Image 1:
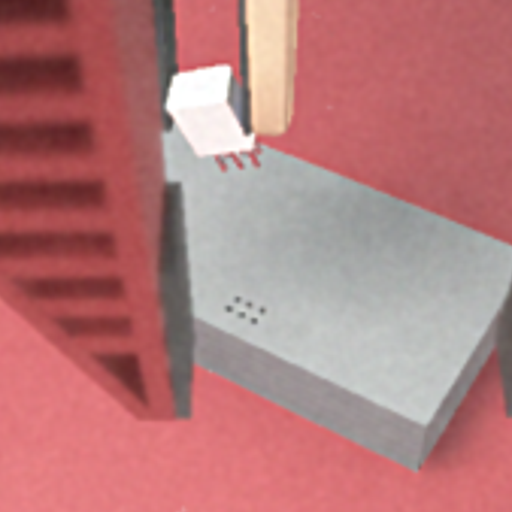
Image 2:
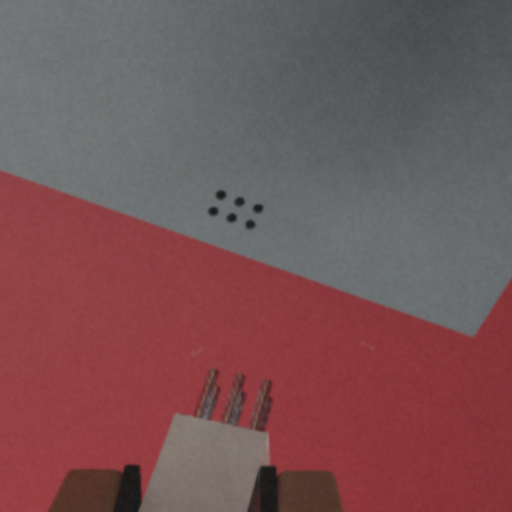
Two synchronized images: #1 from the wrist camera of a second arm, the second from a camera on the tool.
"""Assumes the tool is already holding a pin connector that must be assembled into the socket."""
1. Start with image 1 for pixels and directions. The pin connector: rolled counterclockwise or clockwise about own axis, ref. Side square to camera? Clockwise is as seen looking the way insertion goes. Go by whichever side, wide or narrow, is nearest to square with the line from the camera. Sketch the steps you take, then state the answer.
Across its leading end, its midline runs from (223,162) to (260,158)
Square to the camera, that would run from (225,170) to (258,150)
So it's rolled about 30° clockwise
Answer: Clockwise
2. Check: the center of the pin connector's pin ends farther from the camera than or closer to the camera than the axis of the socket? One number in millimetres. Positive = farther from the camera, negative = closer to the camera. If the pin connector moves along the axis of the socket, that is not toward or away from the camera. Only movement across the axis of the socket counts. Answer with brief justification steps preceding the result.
Image 1: leading end at (241,160), socket at (246,309)
Image 2: leading end at (241,385), socket at (235,210)
Let g be the gap along the axis, d the offset away from image 1's camera, and s the offset to the right in image 1
s ≈ 0.2 mm
In image 1 it looks 30.5 mm out along the axis: 0.65 g + 0.76 d = 30.5
In image 2 it looks 22.3 mm out along the axis: 0.51 g - 0.85 d - 0.14 s = 22.3
Solving: g = 45.6 mm, d = 1.1 mm
Answer: 1.1
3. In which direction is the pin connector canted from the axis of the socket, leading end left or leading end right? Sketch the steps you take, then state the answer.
Leading end at (241,160)
20 mm back along its center line: (206,100)
If it were straight, that would be at (239,83)
The difference has a component of 33.1 px left
At about 5.21 px/mm, that's 33.1 / 5.21 = 6.4 mm
Its tail end leans asin(6.4 / 20) = 19° that way, so its leading end points right
Answer: Right
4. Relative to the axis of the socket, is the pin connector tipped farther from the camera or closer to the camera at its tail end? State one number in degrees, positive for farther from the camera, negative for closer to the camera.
-11
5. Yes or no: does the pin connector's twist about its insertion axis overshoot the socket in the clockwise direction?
No
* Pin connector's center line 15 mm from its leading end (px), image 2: (207,492)
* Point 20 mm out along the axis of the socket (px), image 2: (237,276)
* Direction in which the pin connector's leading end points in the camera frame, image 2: [0.28, -0.59, 0.76]
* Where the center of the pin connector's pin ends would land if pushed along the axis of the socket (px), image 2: (236,204)
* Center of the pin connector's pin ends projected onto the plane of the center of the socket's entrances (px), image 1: (246,305)
